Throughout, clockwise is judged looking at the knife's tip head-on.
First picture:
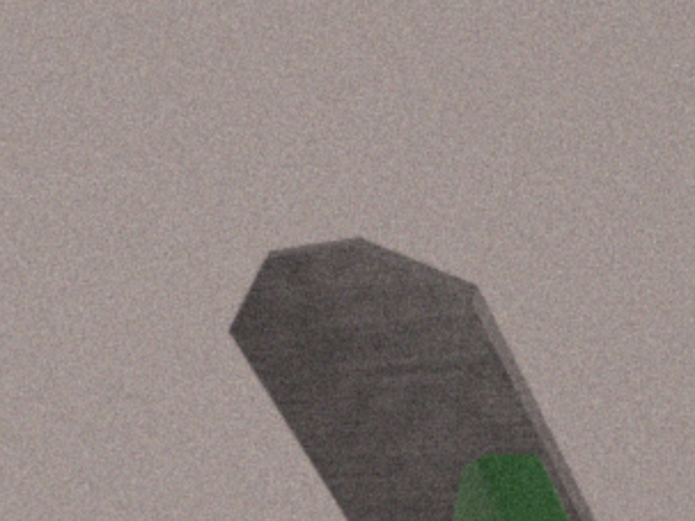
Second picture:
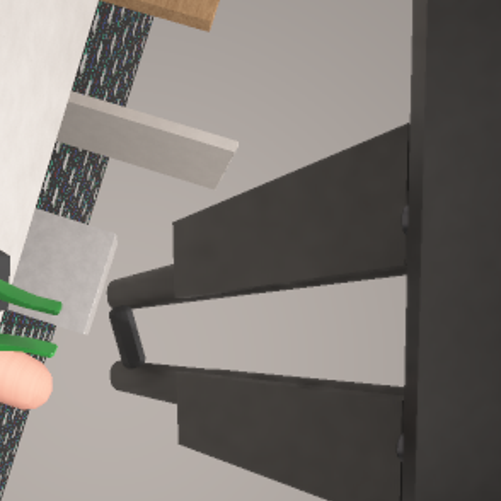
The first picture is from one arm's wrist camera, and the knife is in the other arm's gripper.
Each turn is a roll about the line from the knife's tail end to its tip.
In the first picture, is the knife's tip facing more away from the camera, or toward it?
Toward
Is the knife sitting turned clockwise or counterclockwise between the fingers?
Clockwise
